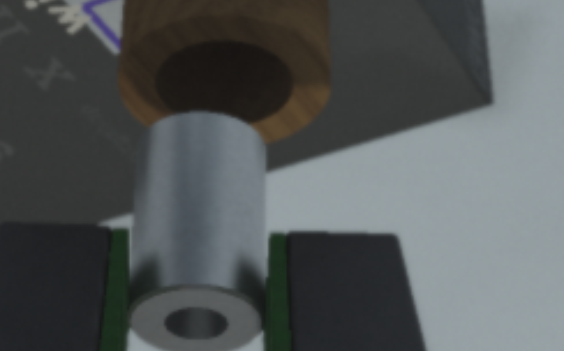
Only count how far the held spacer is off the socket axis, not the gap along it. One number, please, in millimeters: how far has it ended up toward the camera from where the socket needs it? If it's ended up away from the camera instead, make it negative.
-1.2 mm
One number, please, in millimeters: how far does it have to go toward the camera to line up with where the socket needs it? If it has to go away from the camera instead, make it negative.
+1.2 mm
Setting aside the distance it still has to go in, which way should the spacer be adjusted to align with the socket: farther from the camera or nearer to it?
Nearer
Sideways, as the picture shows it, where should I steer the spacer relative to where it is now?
Further right
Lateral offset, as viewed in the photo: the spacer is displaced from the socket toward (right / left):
Left
